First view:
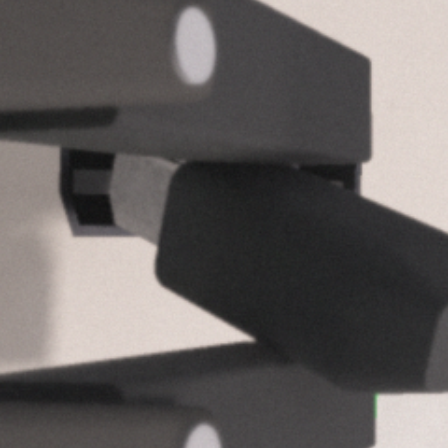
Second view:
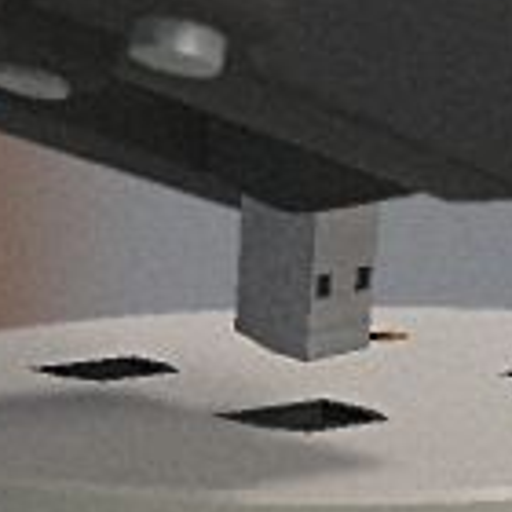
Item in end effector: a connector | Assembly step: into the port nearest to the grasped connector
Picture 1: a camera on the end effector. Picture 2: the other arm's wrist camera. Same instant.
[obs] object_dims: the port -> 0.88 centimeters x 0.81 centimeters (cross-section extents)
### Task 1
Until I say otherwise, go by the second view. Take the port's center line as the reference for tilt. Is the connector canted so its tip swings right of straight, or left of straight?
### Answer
Left
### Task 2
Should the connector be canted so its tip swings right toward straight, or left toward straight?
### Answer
Right
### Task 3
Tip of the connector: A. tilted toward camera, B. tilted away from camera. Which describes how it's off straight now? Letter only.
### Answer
B
